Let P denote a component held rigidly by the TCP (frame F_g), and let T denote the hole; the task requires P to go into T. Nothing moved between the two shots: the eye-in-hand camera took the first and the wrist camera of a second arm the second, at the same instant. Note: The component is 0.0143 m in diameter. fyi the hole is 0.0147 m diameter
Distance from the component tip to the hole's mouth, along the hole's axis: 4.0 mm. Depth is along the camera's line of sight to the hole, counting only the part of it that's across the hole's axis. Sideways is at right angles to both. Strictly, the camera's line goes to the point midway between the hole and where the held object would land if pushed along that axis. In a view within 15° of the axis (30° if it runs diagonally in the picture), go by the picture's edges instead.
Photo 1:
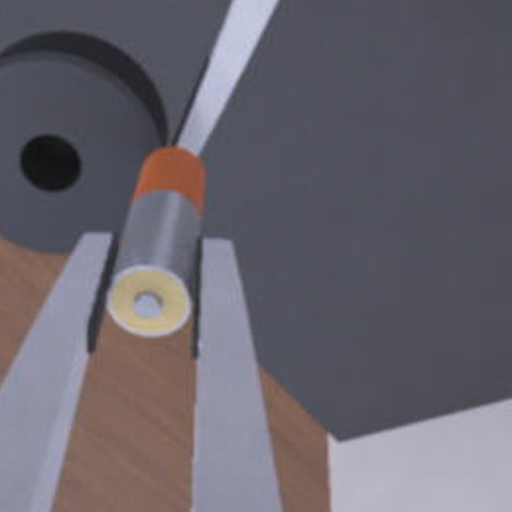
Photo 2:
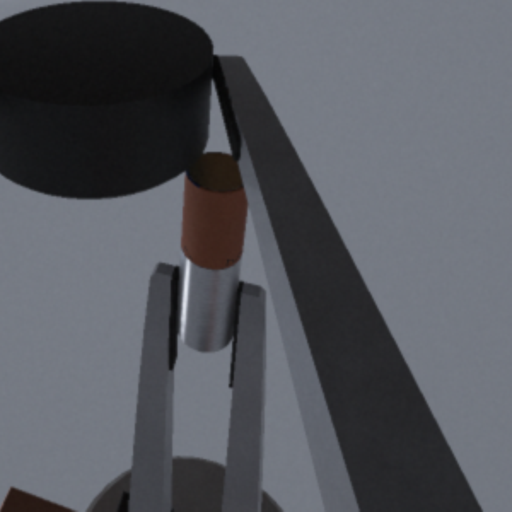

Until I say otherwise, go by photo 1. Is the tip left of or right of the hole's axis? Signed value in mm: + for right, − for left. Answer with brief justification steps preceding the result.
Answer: Tip at (173, 175), hole at (50, 164)
Gap along the axis ≈ 4.0 mm
Pushed straight in, it lands at (174, 168)
Its miss has a component of 118.3 px right
Scale that way ≈ 4.33 px/mm
Offset = 118.3 / 4.33 = 27.3 mm
Answer: 27.3
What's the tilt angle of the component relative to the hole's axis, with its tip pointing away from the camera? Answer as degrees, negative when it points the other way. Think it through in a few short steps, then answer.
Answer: If it were straight, the component would be seen about 24° from end-on
It's seen about 26° from end-on
Its rear end leans 26 - 24 = 2° away from the camera, so its tip points towards the camera
Answer: -2
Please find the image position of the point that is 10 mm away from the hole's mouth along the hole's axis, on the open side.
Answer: (40, 181)
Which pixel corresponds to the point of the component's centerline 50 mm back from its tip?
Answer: (148, 303)
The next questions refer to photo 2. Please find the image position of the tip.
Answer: (218, 170)
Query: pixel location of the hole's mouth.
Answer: (94, 130)
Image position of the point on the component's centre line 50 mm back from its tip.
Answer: (204, 328)
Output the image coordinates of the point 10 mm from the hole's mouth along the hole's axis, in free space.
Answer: (95, 166)
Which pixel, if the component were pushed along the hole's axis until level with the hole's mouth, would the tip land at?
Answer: (219, 154)
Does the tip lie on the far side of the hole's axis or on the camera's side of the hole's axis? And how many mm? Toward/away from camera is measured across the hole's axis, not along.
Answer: camera's side, 8.4 mm
